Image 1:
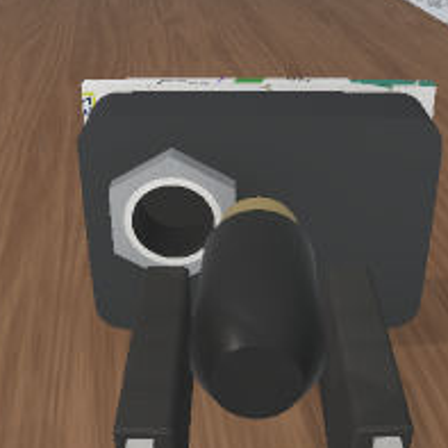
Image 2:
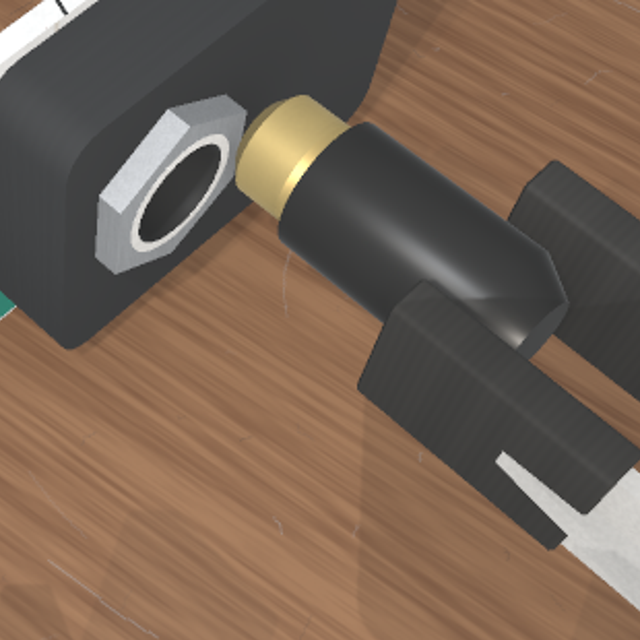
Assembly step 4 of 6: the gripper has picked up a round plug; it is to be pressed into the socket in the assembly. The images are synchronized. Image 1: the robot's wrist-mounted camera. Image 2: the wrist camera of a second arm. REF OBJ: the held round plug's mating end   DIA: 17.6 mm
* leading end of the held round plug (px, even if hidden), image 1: [258, 229]
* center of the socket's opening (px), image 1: [173, 222]
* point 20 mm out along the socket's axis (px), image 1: [165, 272]
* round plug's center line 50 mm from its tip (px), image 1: [256, 367]
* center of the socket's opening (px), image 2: [180, 194]
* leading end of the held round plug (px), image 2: [263, 135]
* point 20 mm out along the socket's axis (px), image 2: [275, 273]
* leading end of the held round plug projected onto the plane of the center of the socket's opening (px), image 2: [260, 133]
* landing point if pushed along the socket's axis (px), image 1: [258, 228]
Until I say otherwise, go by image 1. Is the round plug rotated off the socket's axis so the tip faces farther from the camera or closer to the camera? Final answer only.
farther
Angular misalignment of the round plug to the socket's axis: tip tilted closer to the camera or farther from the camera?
farther
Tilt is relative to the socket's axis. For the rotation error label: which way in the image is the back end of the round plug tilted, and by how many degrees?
Left, 2°
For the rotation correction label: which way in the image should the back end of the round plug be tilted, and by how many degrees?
Right, 2°
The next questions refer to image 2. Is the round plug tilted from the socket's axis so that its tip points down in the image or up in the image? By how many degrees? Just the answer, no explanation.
down, 1°
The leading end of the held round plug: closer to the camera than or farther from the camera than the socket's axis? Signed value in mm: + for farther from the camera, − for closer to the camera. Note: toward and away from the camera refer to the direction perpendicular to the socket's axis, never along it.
+11.4
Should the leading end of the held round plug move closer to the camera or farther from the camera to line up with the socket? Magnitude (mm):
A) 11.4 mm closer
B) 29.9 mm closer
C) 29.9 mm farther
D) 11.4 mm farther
A
